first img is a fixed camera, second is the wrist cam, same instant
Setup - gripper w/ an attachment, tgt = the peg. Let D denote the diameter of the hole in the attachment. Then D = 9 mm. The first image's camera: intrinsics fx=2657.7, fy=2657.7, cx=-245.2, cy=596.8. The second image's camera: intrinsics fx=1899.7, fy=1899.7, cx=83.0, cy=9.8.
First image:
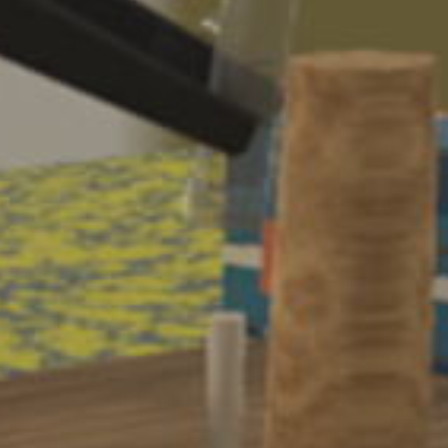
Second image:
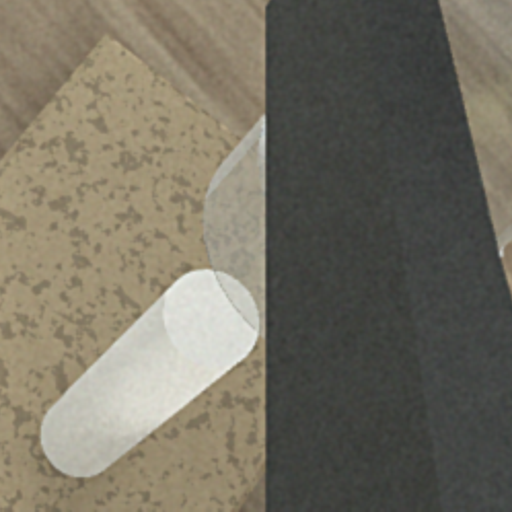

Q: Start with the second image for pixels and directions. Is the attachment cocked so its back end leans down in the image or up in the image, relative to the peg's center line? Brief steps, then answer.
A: Leading end at (321, 249)
20 mm back along its center line: (454, 119)
If it were straight, that would be at (431, 154)
The difference has a component of 40.3 px up in the image
At about 13.98 px/mm, that's 40.3 / 13.98 = 2.9 mm
Its back end leans asin(2.9 / 20) = 8° that way, so its leading end points down in the image
Answer: up

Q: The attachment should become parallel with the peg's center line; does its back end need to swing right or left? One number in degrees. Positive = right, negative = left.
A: -6

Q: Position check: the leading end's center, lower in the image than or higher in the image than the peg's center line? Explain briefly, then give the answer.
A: Leading end at (321, 249), peg at (211, 318)
Gap along the axis ≈ 23.8 mm
Pushed straight on, it lands at (220, 336)
Its miss has a component of 17.5 px down in the image
Scale that way ≈ 11.27 px/mm
Offset = 17.5 / 11.27 = 1.6 mm
Answer: lower
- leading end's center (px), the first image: (223, 220)
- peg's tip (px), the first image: (227, 315)
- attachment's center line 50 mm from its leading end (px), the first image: (257, 15)
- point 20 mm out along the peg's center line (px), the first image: (229, 235)
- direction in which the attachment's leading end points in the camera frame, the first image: [-0.09, 0.90, 0.43]
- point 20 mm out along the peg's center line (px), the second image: (292, 245)
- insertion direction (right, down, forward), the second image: [-0.25, 0.42, 0.87]
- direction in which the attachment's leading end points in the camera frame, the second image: [-0.35, 0.53, 0.77]
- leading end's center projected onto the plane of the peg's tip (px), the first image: (220, 316)
